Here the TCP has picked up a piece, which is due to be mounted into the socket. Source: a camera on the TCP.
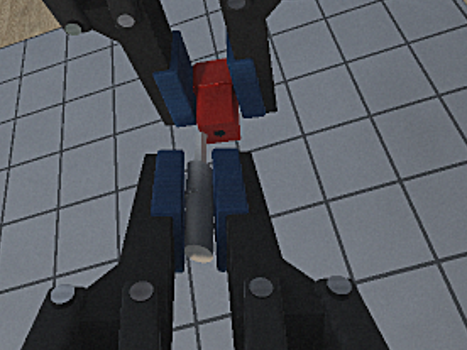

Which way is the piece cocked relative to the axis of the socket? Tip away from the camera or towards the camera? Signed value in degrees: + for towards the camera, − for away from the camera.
-10
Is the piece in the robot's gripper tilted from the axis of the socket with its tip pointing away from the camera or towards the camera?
away
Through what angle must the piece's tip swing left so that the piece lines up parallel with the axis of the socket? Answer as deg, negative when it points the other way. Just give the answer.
1
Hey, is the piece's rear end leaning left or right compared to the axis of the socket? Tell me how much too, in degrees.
left, 1 degree
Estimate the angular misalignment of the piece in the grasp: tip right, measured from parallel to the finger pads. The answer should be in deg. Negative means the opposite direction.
2
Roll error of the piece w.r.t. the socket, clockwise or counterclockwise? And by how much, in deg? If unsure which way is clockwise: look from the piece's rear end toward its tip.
Unclear from this view: somewhere between 4 degrees counterclockwise and 73 degrees counterclockwise. I'd look again from closer, or from another side.
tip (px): [200, 134]
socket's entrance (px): [219, 133]
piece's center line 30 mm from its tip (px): [199, 224]
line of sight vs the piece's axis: 52 degrees
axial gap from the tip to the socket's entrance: 0.0004 m
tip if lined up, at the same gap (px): [219, 134]
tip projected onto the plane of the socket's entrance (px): [200, 133]
